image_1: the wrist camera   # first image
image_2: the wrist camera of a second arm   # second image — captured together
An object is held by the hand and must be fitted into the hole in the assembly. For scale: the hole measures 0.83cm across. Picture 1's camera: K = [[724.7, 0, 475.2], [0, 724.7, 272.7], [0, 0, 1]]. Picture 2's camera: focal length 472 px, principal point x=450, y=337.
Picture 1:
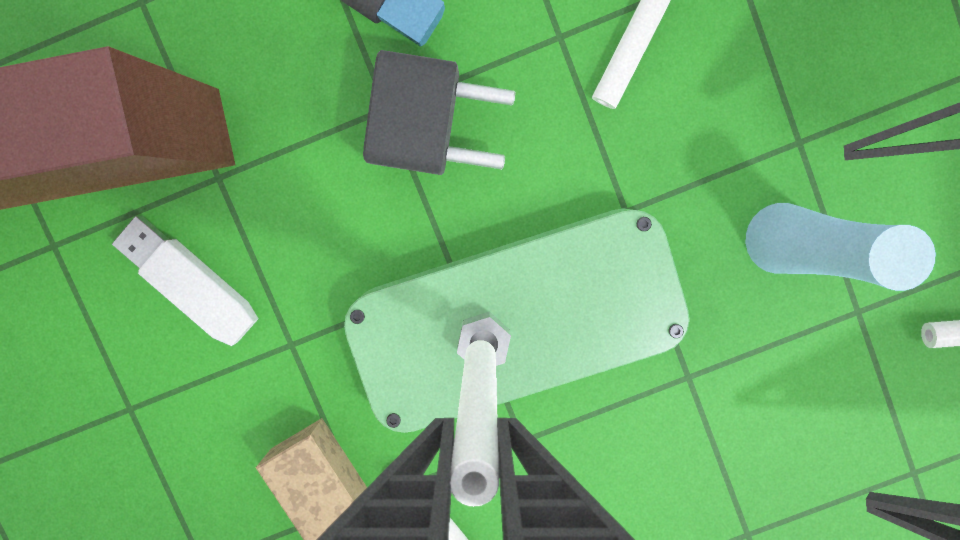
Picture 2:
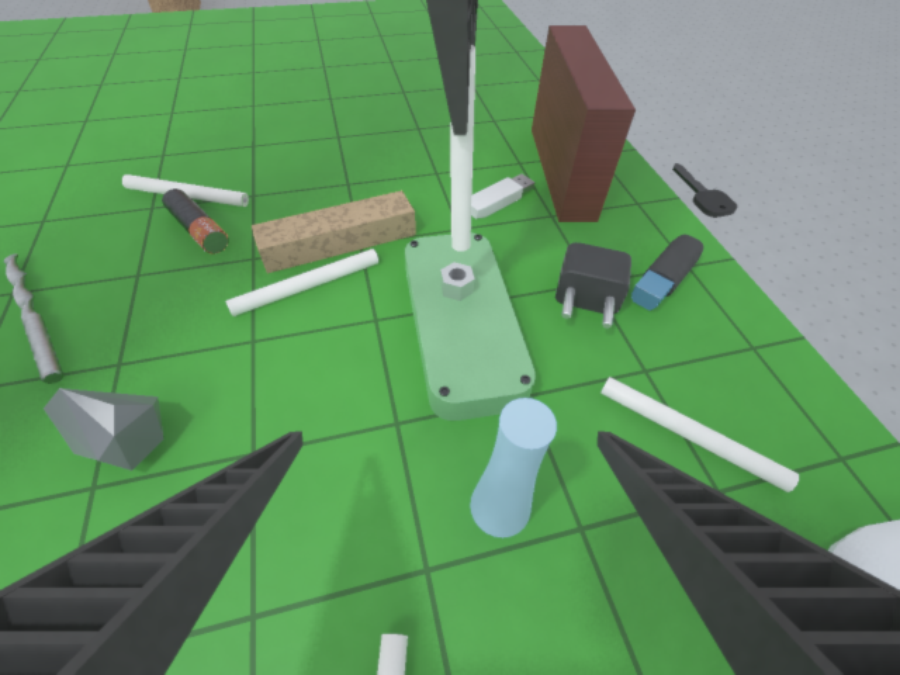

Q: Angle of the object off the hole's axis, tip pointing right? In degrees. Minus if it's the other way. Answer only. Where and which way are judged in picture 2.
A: 2.3

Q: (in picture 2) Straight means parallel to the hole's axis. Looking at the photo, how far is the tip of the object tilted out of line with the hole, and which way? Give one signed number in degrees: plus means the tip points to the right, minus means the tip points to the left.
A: 2.3°

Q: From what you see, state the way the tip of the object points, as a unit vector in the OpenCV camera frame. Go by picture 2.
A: [0.01, 0.63, 0.78]

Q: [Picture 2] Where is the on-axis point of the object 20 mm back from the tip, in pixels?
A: x=461, y=206

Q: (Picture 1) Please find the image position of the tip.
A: x=480, y=355

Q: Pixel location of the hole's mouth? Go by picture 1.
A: x=483, y=344

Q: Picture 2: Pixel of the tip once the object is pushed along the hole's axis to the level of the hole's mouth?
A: x=459, y=273

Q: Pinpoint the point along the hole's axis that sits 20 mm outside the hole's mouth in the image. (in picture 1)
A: x=484, y=360

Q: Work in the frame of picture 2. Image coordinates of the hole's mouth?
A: x=457, y=274

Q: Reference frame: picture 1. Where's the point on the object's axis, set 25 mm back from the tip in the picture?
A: x=479, y=383

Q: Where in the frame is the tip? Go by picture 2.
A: x=461, y=245

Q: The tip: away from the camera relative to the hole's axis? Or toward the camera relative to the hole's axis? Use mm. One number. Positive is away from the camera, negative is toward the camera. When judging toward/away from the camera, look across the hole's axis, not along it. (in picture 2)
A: 1

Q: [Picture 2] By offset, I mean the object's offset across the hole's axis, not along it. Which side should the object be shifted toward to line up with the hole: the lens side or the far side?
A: the lens side

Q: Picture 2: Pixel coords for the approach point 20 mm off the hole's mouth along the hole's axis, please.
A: x=459, y=240

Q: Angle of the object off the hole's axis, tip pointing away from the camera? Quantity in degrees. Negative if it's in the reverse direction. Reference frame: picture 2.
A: -1.0

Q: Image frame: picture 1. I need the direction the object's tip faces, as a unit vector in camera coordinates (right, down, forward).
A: [0.02, -0.15, 0.99]

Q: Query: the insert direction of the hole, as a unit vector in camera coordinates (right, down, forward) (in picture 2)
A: [-0.03, 0.61, 0.79]

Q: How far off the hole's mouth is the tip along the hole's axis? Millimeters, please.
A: 17 mm

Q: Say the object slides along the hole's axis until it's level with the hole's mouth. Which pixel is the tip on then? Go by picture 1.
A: x=480, y=341
